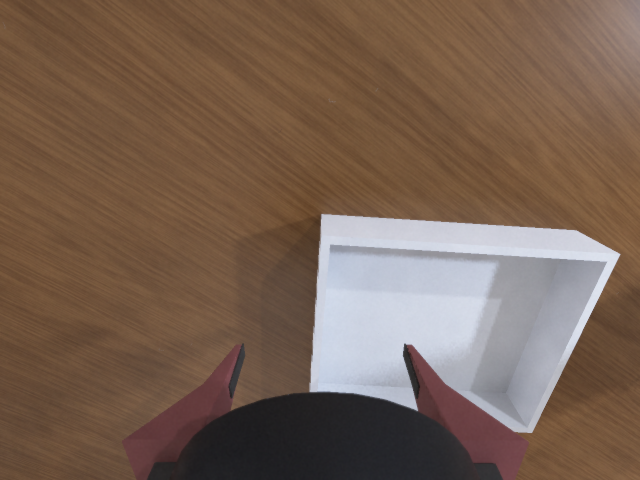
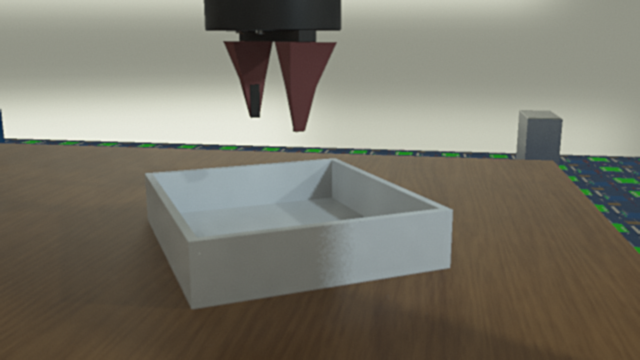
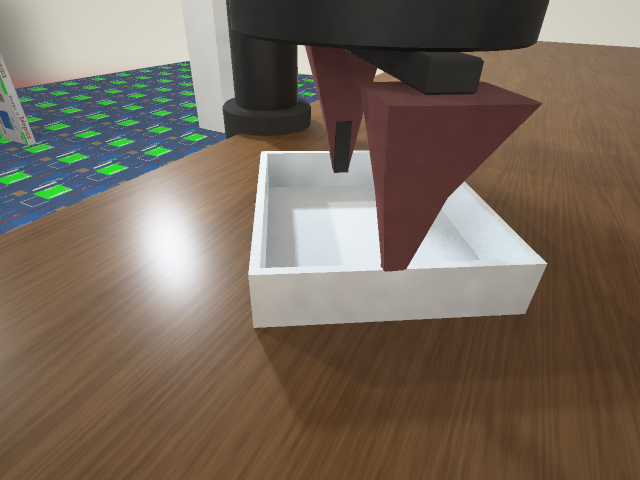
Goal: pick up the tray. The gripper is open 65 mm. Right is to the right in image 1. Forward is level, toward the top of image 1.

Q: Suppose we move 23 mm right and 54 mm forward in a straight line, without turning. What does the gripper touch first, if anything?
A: Nothing
